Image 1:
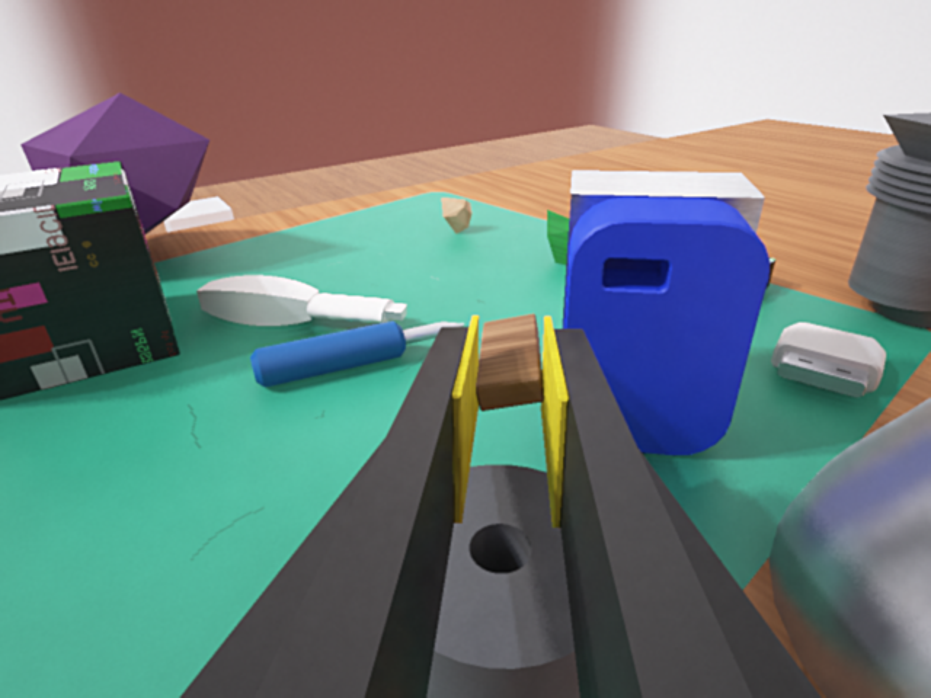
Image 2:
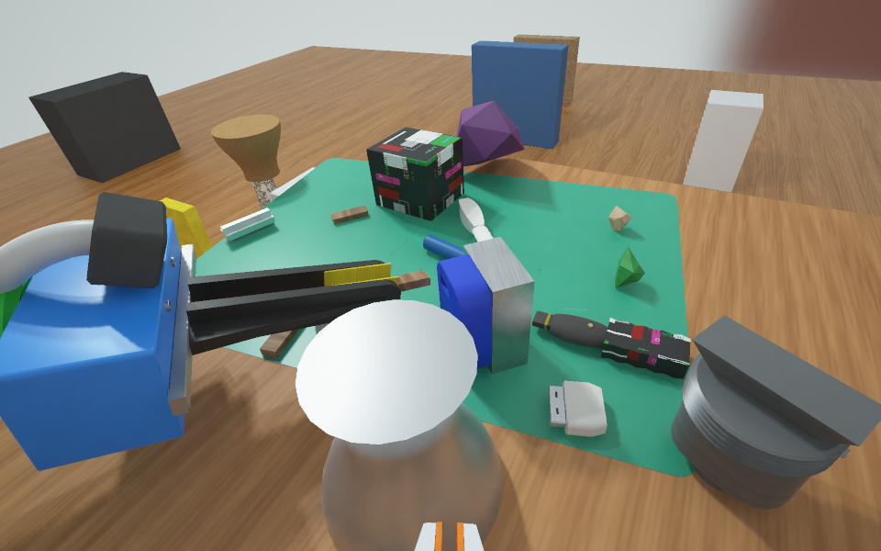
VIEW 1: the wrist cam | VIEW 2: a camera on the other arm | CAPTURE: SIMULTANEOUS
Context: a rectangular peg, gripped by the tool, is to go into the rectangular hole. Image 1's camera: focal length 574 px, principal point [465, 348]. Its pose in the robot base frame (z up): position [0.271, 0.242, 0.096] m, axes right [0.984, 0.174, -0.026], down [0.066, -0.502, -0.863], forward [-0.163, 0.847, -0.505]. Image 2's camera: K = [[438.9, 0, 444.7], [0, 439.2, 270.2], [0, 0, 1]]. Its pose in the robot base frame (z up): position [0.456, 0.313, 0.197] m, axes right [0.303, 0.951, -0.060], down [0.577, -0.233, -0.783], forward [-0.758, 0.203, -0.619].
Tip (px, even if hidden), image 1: [511, 327]
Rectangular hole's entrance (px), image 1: [635, 275]
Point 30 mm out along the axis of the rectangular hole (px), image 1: [649, 347]
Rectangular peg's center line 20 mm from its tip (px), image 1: [510, 367]
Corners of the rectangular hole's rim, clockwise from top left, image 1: [604, 258], [670, 261], [665, 291], [601, 288]
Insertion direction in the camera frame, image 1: [0.17, -0.50, 0.85]
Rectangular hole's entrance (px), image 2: [444, 286]
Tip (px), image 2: [426, 277]
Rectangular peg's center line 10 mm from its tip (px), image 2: [410, 281]
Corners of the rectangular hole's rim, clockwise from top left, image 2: [440, 273], [447, 289], [448, 298], [441, 283]
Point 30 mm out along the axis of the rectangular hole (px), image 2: [388, 300]
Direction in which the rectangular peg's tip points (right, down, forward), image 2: [0.92, -0.20, 0.34]
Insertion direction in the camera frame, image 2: [0.95, -0.23, 0.20]
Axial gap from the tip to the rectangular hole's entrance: 3 mm
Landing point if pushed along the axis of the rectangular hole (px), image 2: [432, 276]
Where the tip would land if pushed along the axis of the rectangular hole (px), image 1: [512, 320]
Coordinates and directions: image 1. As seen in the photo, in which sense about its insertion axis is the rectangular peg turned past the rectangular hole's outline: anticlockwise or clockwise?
anticlockwise
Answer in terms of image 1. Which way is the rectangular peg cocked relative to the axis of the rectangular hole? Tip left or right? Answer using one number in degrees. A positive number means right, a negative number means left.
-6
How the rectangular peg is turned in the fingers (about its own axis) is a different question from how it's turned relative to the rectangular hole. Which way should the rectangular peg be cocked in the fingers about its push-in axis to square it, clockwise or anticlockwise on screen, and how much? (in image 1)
clockwise, 12°
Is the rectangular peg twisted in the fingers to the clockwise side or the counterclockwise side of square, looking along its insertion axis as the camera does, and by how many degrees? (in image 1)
the counterclockwise side, 12 degrees
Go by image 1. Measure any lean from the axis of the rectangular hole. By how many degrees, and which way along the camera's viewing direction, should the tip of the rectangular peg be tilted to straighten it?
6° toward the camera
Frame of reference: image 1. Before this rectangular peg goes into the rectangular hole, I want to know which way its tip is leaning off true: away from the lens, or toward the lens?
Away from the lens
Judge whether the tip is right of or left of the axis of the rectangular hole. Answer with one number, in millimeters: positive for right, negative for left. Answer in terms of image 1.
-26
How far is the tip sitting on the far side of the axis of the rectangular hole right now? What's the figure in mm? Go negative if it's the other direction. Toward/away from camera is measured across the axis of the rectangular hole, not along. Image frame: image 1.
12
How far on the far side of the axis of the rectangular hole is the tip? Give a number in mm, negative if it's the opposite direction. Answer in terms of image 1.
12
